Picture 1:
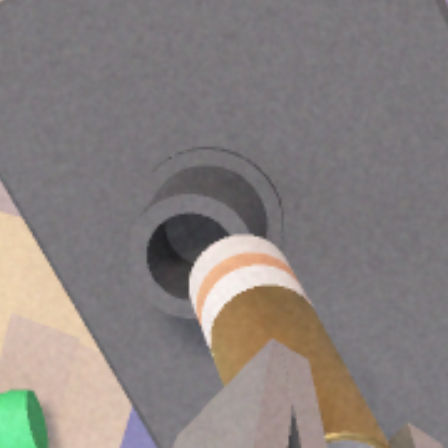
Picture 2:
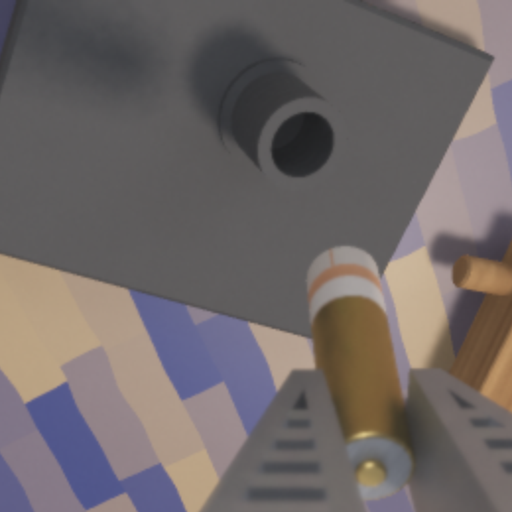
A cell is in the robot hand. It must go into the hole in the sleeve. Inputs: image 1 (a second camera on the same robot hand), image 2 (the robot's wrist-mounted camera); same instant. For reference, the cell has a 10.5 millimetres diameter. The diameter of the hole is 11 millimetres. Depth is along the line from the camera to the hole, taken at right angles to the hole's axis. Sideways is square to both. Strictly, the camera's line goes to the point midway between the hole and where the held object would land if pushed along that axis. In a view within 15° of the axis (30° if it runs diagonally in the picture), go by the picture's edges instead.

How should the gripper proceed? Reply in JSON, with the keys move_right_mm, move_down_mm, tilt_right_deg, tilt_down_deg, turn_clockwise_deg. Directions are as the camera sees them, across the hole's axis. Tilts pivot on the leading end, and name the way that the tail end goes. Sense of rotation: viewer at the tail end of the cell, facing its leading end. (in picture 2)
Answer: {"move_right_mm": 3.0, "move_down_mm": -10.2, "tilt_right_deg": 16, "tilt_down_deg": -6, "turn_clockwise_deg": 0}

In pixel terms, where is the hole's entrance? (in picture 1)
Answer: x=191, y=257

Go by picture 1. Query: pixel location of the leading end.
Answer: x=239, y=282

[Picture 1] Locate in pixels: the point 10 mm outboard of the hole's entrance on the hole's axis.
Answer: x=179, y=280

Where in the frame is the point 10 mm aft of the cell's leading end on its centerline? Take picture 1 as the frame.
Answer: x=257, y=321

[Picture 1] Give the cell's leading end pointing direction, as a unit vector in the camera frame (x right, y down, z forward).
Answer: [-0.18, -0.41, 0.89]

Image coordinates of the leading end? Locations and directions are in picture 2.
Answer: x=342, y=276

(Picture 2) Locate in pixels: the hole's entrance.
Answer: x=302, y=145

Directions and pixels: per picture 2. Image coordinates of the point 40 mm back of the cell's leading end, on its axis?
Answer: x=367, y=447

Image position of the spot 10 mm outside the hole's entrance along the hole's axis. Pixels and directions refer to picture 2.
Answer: x=323, y=164

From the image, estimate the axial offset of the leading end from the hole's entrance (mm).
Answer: 29 mm

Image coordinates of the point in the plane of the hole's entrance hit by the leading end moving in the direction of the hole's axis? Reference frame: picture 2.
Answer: x=280, y=206

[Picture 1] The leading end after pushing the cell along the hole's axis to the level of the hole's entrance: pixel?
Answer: x=265, y=211
